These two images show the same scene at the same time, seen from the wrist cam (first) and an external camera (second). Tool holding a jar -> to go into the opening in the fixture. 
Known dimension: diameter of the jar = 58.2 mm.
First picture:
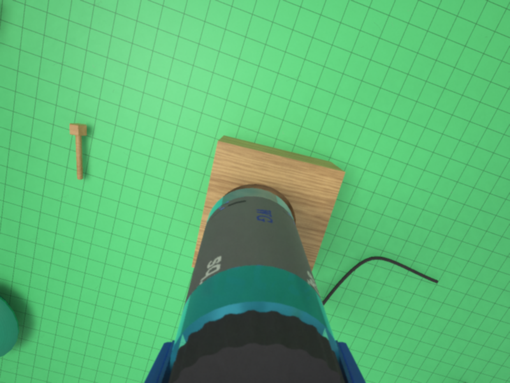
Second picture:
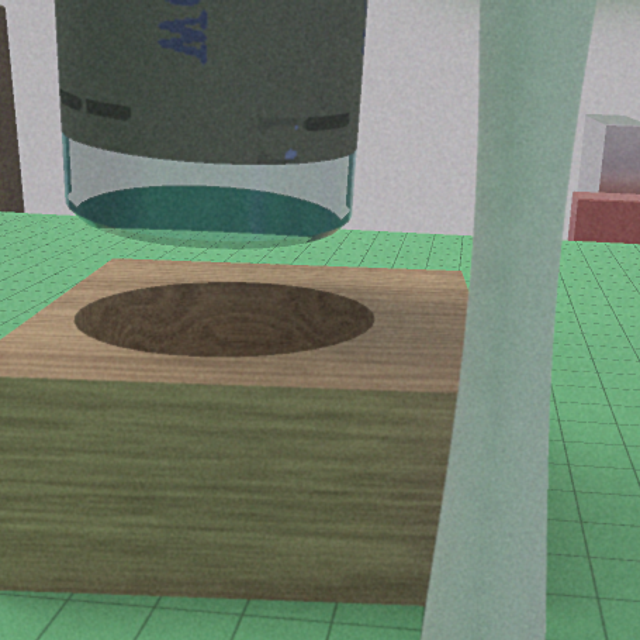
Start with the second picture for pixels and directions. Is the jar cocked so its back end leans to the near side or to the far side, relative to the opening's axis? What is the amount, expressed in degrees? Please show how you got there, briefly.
If it were straight, the jar would be seen about 81° from end-on
It's seen about 77° from end-on
Its back end leans 81 - 77 = 4° to the near side, so its leading end points to the far side
=> near side, 4 degrees
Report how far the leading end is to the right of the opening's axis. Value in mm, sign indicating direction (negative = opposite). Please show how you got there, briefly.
Leading end at (212, 213), opening at (227, 314)
Gap along the axis ≈ 20.0 mm
Pushed straight in, it lands at (214, 307)
Its miss has a component of 13.1 px left
Scale that way ≈ 4.75 px/mm
Offset = 13.1 / 4.75 = 2.8 mm
=> -2.8
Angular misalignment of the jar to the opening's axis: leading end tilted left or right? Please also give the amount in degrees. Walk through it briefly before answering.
Leading end at (212, 213)
30 mm back along its center line: (213, 60)
If it were straight, that would be at (208, 59)
The difference has a component of 5.8 px right
At about 5.17 px/mm, that's 5.8 / 5.17 = 1.1 mm
Its back end leans asin(1.1 / 30) = 2° that way, so its leading end points left
=> left, 2 degrees
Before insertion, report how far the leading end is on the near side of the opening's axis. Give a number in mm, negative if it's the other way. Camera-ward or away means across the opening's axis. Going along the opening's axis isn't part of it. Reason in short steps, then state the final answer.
The second picture: leading end at (212, 213), opening at (227, 314)
The first picture: leading end at (250, 227), opening at (254, 224)
Let g be the gap along the axis, d the offset away from the second picture's camera, and s the offset to the right in the second picture
s ≈ -2.8 mm
In the second picture it looks 20.8 mm out along the axis: 0.97 g + 0.25 d = 20.8
In the first picture it looks 2.2 mm out along the axis: 0.38 g - 0.92 d + 0.06 s = 2.2
Solving: g = 20.0 mm, d = 5.7 mm
=> -5.7
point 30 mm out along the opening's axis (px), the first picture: (253, 242)
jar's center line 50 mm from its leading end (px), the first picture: (252, 274)
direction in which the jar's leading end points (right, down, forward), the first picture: [-0.03, -0.36, 0.93]
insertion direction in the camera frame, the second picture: [-0.03, 0.93, 0.35]
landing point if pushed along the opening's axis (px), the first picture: (250, 216)
